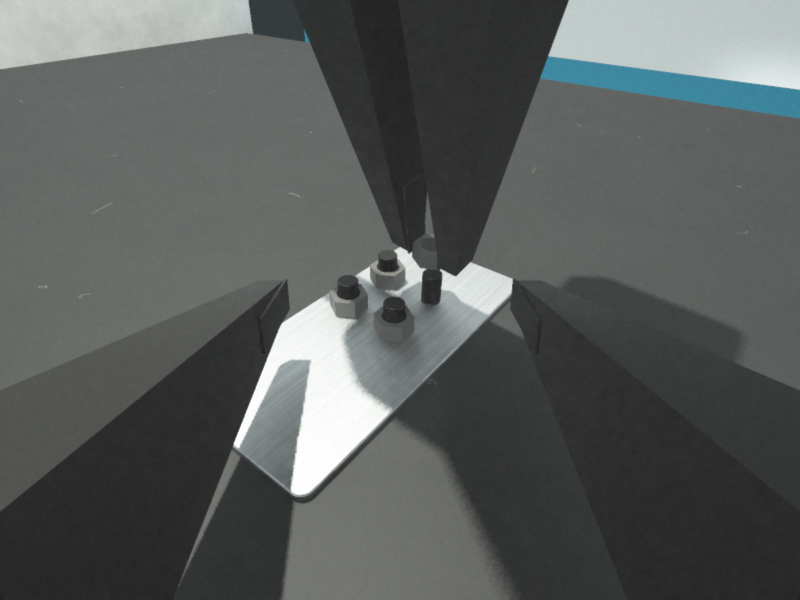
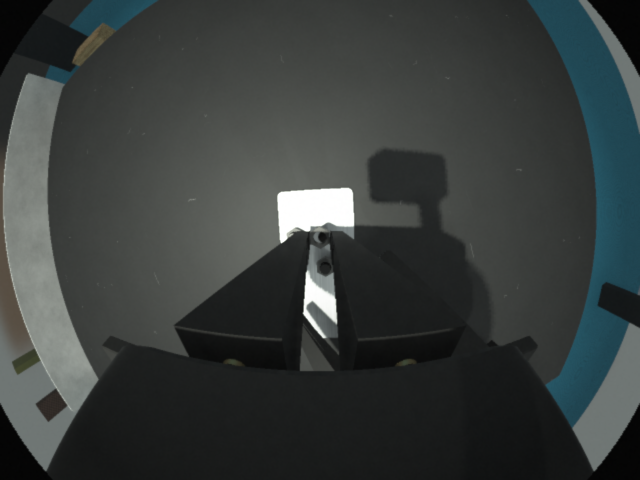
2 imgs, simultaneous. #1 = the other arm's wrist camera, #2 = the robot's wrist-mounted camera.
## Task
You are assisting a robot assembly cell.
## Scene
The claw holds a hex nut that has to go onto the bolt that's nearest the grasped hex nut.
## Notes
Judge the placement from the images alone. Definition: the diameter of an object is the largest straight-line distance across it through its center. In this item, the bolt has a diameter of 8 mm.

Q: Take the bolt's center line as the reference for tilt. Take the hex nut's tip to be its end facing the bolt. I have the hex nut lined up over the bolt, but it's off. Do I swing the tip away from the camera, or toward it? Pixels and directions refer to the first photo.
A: Toward the camera.

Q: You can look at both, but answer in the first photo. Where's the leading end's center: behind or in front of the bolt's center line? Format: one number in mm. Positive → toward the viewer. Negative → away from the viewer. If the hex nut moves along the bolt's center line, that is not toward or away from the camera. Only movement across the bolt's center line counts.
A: -2.3
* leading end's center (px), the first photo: (431, 259)
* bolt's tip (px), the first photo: (432, 273)
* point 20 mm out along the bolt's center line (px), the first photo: (436, 226)
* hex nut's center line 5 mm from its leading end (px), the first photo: (432, 248)
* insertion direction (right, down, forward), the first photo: [-0.02, 0.80, 0.60]
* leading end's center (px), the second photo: (319, 236)
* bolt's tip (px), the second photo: (323, 237)
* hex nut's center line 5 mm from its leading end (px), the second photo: (319, 237)
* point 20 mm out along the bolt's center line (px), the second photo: (321, 241)
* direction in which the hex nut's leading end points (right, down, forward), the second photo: [0.00, -0.19, 0.98]
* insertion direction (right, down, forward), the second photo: [0.08, -0.15, 0.99]
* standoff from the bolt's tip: 4.7 mm
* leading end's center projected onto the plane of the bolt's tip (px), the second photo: (320, 235)
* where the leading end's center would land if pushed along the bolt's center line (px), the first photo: (430, 270)
